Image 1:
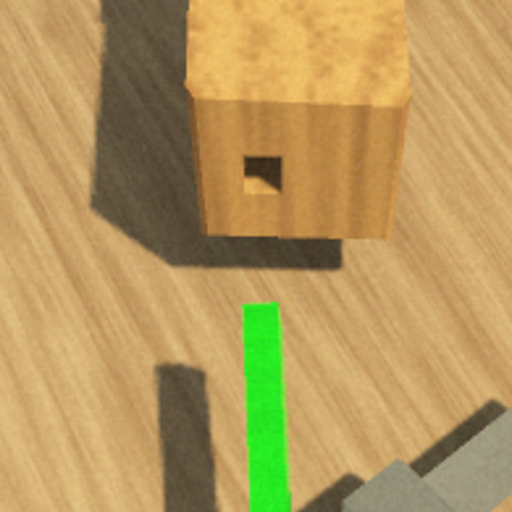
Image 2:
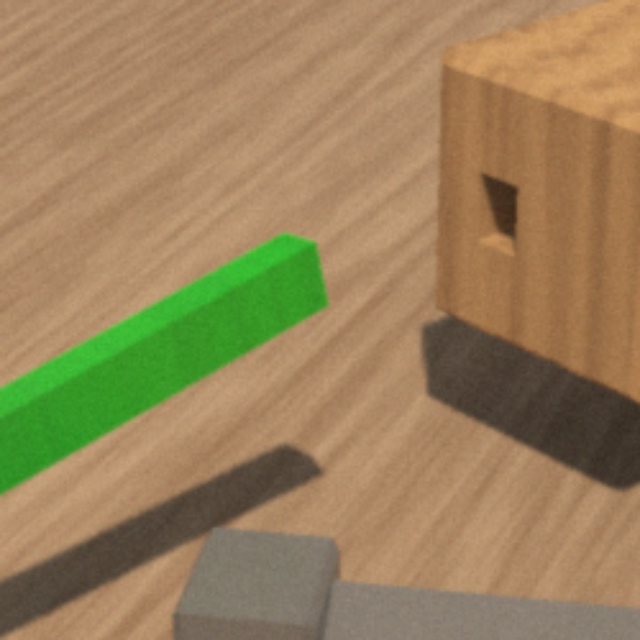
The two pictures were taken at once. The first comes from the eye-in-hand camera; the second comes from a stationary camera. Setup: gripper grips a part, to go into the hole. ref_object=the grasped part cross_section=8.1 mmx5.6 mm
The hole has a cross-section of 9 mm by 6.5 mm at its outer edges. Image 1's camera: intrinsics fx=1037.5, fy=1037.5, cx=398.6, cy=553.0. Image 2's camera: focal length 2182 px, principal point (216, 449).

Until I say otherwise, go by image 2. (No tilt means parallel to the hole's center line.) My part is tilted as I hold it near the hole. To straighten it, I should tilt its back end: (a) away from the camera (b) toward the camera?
b
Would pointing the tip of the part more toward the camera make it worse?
Yes
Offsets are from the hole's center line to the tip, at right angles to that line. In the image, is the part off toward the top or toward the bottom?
Top
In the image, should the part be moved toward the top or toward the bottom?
Bottom
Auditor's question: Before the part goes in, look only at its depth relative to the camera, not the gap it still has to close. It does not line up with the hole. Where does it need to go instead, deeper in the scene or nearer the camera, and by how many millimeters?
Deeper in the scene, 0.8 mm
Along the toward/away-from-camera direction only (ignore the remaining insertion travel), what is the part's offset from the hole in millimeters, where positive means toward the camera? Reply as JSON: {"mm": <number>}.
{"mm": 0.8}
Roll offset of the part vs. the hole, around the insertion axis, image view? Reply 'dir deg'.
ccw 6
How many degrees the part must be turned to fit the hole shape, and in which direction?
6° clockwise
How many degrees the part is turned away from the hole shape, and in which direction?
6° counterclockwise
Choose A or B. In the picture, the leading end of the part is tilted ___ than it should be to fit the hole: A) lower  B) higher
B
